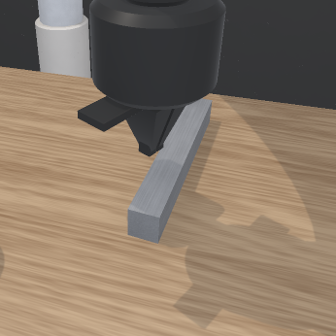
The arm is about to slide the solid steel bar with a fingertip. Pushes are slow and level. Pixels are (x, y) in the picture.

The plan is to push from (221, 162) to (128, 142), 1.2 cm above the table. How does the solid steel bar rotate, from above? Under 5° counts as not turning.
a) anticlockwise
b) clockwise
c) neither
a
